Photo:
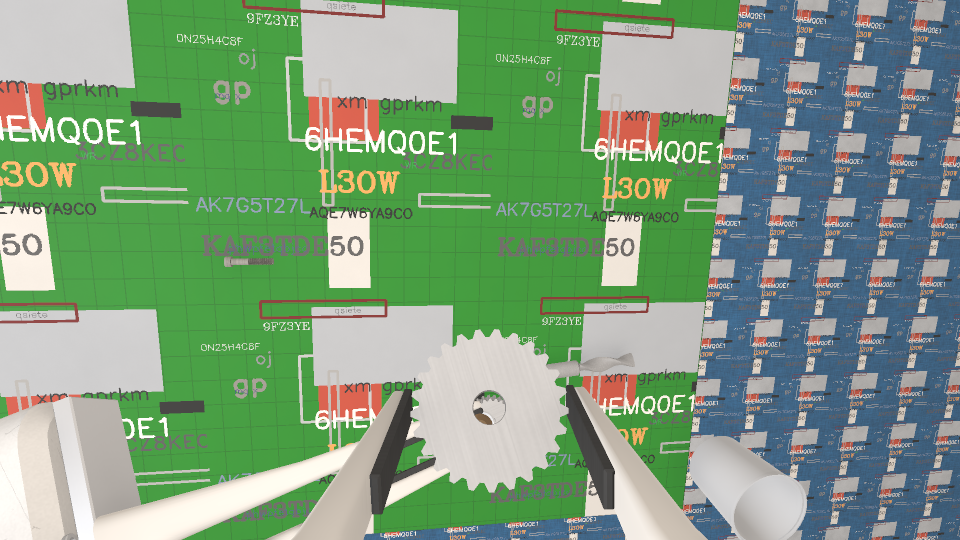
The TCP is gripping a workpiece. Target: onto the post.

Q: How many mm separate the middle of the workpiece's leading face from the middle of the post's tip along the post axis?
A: Can't tell exactly from nearly end-on: roughly 0 to 5 mm. A look from the side would settle it.
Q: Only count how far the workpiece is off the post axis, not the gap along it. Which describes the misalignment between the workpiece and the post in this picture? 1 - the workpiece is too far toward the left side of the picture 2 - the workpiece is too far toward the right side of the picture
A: 2
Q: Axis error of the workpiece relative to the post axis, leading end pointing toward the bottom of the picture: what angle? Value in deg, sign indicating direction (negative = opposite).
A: 0
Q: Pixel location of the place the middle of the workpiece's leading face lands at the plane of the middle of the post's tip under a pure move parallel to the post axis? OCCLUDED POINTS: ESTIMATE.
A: [489, 408]
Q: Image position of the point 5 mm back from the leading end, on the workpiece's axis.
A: [489, 407]
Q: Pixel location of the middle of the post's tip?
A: [480, 426]
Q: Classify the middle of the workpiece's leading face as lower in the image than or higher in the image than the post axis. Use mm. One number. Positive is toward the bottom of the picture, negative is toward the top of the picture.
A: -5.0
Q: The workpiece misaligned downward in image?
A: No
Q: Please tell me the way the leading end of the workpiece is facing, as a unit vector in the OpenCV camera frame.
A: [0.02, 0.27, 0.96]
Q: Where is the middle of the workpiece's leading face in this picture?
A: [489, 407]
